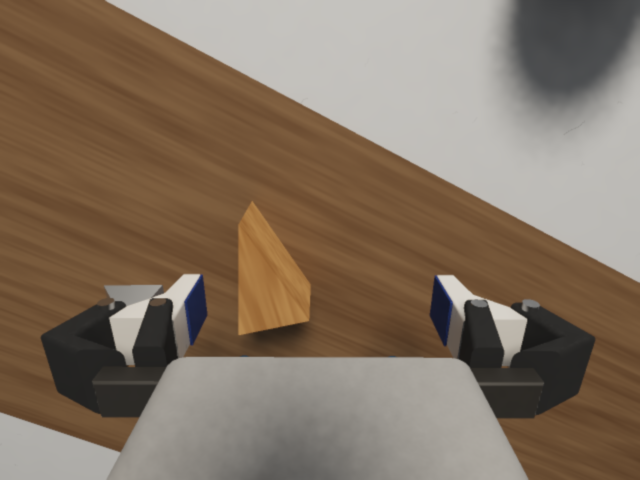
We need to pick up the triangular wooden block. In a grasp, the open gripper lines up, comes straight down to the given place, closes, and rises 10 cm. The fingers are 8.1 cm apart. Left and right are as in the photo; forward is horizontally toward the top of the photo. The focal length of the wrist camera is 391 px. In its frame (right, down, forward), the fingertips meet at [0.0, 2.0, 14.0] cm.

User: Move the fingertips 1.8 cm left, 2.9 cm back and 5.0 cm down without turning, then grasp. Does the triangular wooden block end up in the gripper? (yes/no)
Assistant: yes

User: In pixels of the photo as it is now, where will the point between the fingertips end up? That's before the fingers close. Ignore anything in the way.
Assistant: [283, 295]

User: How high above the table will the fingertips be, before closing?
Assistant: 0.8 cm
